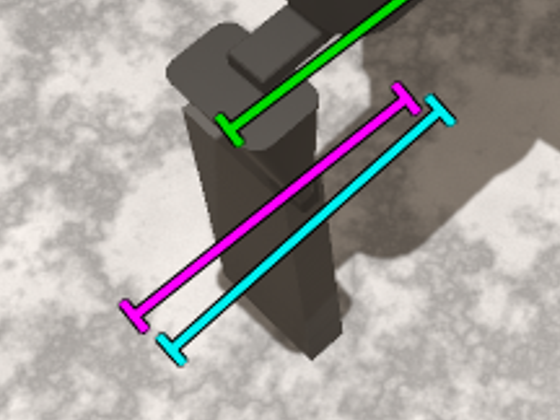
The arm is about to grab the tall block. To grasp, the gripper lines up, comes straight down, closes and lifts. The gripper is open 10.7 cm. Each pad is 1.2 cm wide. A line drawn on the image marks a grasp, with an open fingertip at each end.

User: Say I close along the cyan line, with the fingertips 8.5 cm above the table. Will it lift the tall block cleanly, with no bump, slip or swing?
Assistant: Yes.
